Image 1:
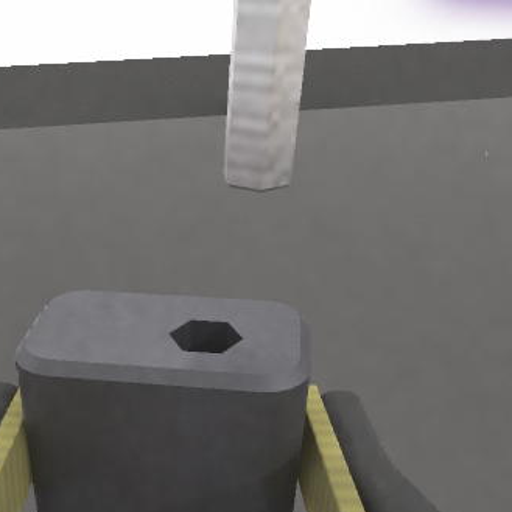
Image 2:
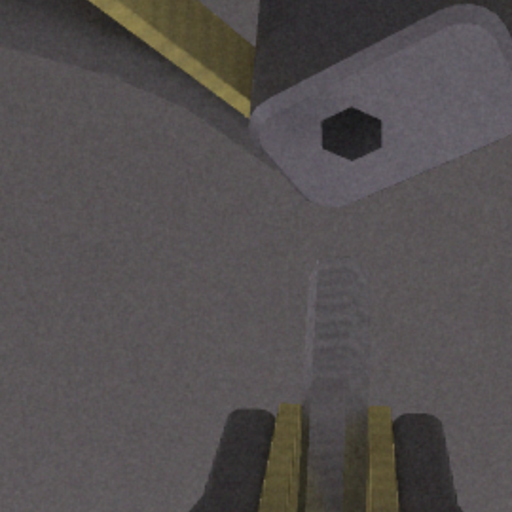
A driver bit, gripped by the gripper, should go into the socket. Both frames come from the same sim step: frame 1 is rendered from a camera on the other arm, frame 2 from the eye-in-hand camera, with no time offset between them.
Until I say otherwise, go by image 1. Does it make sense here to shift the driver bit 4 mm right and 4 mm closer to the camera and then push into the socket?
No. That move goes the wrong way. Twist the driver bit 20° counterclockwise, as seen from its tail end. Move the driver bit 4 mm left and 4 mm closer to the camera. Then guide it straight in.
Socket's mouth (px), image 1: [205, 336]
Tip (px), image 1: [256, 182]
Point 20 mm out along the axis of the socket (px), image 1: [211, 136]
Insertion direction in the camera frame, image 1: [0.02, 0.82, 0.57]
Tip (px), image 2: [339, 272]
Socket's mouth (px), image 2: [351, 134]
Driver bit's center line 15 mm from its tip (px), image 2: [335, 389]
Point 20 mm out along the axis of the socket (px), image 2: [350, 276]
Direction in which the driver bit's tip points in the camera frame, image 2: [0.04, -0.89, 0.45]
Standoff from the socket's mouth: 15 mm
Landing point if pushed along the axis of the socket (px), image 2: [341, 174]
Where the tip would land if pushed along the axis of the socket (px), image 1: [247, 318]
